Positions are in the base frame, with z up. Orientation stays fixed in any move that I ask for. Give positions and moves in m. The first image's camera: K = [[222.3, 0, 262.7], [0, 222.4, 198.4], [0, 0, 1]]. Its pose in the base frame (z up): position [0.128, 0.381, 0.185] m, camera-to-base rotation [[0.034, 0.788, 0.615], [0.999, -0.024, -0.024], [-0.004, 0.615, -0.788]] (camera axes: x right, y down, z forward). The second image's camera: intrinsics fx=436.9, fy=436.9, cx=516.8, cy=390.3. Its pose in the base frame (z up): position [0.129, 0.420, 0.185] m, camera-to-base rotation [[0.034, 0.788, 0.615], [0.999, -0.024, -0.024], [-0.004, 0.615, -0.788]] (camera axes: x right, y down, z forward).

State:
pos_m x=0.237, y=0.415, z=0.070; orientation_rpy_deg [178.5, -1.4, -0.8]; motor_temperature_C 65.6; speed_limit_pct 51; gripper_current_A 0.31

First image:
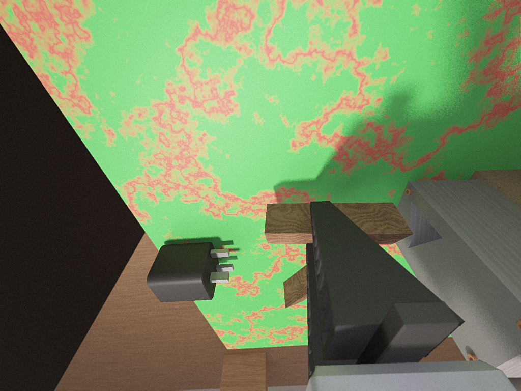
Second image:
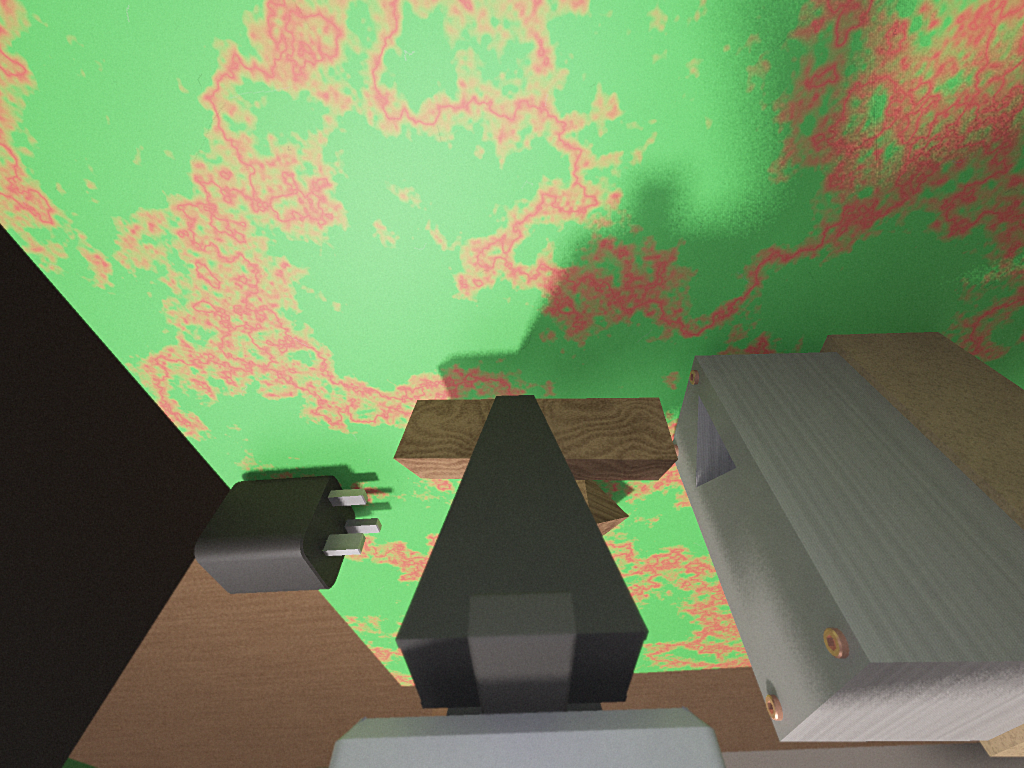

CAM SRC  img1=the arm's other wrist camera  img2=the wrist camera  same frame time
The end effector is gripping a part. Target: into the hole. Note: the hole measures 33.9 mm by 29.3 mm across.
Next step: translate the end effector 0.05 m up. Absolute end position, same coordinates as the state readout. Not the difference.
x=0.237, y=0.415, z=0.120
